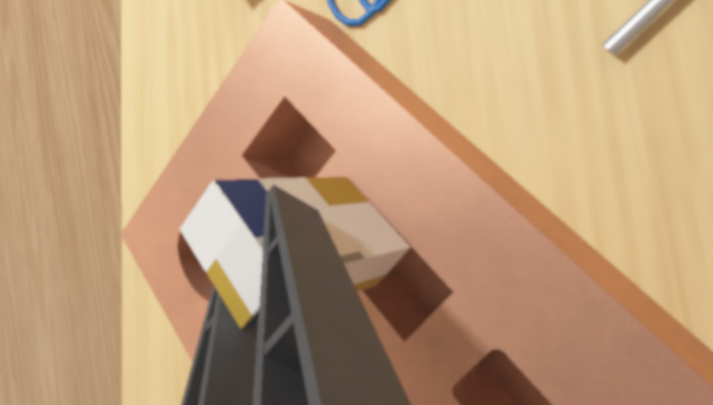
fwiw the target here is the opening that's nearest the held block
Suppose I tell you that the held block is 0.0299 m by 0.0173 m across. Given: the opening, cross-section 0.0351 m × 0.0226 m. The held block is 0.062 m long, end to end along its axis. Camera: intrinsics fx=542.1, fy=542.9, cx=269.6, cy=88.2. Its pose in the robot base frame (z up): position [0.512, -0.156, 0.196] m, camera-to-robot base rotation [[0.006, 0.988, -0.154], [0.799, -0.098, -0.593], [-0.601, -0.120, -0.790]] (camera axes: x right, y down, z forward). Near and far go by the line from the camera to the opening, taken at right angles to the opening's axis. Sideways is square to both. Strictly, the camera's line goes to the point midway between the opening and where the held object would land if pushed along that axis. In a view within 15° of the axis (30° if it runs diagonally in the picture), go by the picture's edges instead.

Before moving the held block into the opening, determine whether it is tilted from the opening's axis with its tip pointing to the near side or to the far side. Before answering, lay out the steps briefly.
If it were straight, the held block would be seen about 28° from end-on
It's seen about 31° from end-on
Its rear end leans 31 - 28 = 3° to the far side, so its tip points to the near side
Answer: near side
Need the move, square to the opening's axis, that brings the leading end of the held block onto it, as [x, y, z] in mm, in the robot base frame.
[11.9, 7.9, 0.0]
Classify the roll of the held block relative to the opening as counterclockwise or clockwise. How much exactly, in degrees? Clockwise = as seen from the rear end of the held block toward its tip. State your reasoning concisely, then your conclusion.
Across its tip, its midline runs from (332, 195) to (393, 266)
Matched to the opening, that would run from (332, 195) to (393, 266)
So it's rolled about 0°
Answer: 0°
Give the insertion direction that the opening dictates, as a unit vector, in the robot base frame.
[0.00, 0.00, -1.00]
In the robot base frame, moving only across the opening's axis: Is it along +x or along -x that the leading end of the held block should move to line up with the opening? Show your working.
Move toward the bottom of the picture ≈ 13.6 mm, along [0.96, 0.28, 0.00]
Move to the far side ≈ -4.2 mm, along [0.28, -0.96, 0.00]
x: 13.6 × 0.96 + -4.2 × 0.28 = 11.9 mm
Answer: +x
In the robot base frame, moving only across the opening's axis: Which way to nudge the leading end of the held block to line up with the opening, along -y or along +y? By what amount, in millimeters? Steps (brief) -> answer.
Move toward the bottom of the picture ≈ 13.6 mm, along [0.96, 0.28, 0.00]
Move to the far side ≈ -4.2 mm, along [0.28, -0.96, 0.00]
y: 13.6 × 0.28 + -4.2 × -0.96 = 7.8 mm
Answer: 7.8 mm +y
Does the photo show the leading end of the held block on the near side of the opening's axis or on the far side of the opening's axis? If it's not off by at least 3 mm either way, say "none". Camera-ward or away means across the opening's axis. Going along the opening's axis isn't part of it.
far side
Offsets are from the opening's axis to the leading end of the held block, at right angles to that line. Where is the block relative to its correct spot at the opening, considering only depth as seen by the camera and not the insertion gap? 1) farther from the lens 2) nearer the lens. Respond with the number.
1
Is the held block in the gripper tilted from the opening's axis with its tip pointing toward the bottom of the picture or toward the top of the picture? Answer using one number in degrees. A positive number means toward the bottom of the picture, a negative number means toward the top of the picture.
1
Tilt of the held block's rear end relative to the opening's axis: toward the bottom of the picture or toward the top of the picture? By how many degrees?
1° up
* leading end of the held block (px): (361, 229)
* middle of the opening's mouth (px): (387, 269)
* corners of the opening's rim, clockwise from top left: (370, 202), (453, 292), (404, 342), (329, 250)
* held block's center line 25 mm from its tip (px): (316, 236)
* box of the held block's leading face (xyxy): [318, 176, 410, 285]
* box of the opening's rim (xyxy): [329, 202, 453, 342]
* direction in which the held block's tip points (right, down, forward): [0.64, 0.11, 0.76]
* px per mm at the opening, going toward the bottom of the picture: 3.5
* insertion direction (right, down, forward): [0.60, 0.12, 0.79]
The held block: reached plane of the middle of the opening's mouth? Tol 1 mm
yes
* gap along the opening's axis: 1.0 mm
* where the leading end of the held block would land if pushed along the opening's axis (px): (362, 229)
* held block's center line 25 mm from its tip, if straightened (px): (320, 236)
